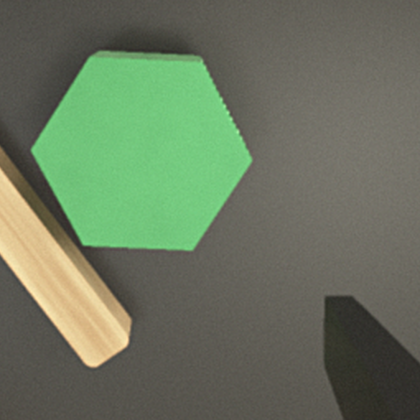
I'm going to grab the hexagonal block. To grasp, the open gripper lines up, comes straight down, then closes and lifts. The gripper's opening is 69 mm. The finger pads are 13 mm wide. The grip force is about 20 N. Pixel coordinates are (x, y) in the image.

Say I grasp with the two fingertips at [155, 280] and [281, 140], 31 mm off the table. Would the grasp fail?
Yes
